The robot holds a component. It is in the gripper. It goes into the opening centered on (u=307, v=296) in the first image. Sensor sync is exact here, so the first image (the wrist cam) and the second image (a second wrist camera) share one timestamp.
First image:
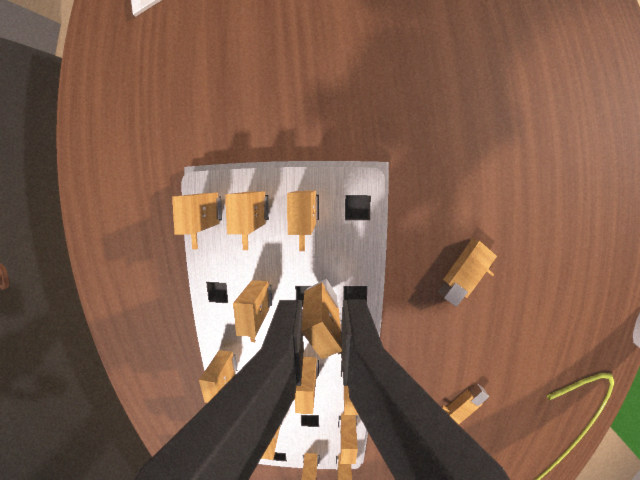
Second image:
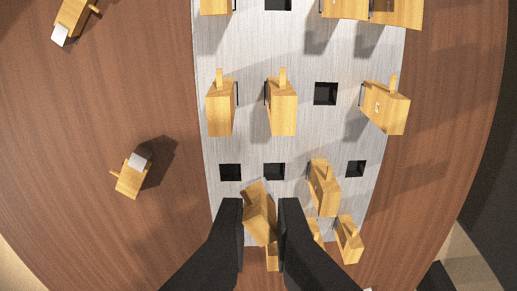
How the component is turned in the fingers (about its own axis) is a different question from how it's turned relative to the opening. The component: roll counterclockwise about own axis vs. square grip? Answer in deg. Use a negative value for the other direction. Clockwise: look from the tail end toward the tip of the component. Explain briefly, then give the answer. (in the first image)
Across its tip, its midline runs from x=312, y=295 to x=331, y=287
Square in the fingers, that would run from x=311, y=291 to x=332, y=291
So it's rolled about 29° counterclockwise
=> +29
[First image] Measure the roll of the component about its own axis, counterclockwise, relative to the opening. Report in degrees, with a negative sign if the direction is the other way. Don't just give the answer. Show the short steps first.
Across its tip, its midline runs from x=312, y=295 to x=331, y=287
Matched to the opening, that would run from x=311, y=291 to x=332, y=291
So it's rolled about 29° counterclockwise
=> +29
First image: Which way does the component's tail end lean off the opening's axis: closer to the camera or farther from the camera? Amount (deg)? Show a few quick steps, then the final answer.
If it were straight, the component would be seen about 21° from end-on
It's seen about 30° from end-on
Its tail end leans 30 - 21 = 9° farther from the camera, so its tip points closer to the camera
=> 9° farther
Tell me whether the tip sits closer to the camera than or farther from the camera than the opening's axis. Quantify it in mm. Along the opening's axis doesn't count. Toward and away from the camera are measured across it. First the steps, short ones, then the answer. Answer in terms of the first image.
The first image: tip at x=322, y=291, opening at x=307, y=296
The second image: tip at x=260, y=188, opening at x=274, y=171
Let g be the gap along the axis, d the offset away from the first image's camera, and s the offset to the right in the first image
s ≈ 6.4 mm
In the first image it looks -3.8 mm out along the axis: 0.39 g + 0.92 d - 0.05 s = -3.8
In the second image it looks 7.3 mm out along the axis: 0.57 g - 0.78 d - 0.26 s = 7.3
Solving: g = 6.7 mm, d = -6.6 mm
=> 6.6 mm closer
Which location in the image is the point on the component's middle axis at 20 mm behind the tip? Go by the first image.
x=322, y=316
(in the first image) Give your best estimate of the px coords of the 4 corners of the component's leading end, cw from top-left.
x=307, y=287, x=326, y=278, x=336, y=294, x=318, y=303
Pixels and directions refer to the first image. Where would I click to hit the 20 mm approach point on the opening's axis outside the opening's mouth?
x=303, y=314
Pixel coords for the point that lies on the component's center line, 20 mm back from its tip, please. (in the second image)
x=260, y=210
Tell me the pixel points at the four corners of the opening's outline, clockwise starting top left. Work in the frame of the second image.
x=263, y=162, x=285, y=162, x=284, y=180, x=263, y=180
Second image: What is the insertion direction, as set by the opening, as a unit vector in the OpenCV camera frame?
[-0.03, -0.48, 0.88]
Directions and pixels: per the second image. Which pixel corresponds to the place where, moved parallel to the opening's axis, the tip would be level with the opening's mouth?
x=260, y=180
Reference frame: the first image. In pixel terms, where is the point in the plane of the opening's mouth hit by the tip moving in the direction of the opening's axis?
x=322, y=286
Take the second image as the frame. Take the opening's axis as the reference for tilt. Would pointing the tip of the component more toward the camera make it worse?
No
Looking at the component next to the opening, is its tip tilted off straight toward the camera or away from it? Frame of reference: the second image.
Its tip is tilted off away from the camera.
